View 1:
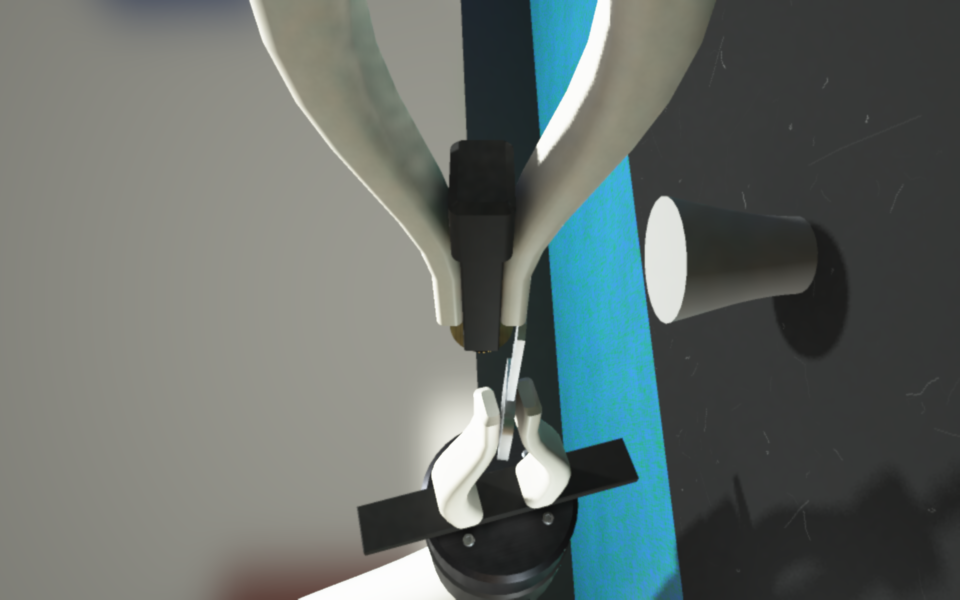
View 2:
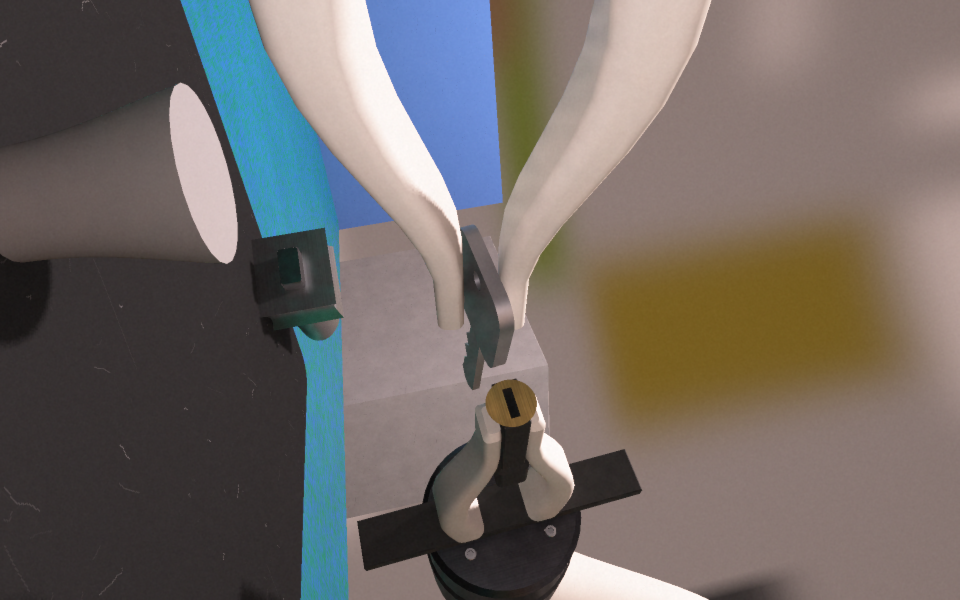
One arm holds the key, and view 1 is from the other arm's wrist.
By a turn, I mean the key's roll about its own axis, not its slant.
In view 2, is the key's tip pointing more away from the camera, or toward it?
Away
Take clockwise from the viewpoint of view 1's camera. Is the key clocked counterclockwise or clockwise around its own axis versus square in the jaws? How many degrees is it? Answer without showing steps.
20 deg clockwise
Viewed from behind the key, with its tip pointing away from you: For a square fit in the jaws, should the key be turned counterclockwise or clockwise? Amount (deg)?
20 deg clockwise
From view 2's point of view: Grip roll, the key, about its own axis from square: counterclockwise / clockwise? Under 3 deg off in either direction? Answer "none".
Counterclockwise
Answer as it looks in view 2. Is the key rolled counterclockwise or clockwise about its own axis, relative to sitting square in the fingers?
Counterclockwise
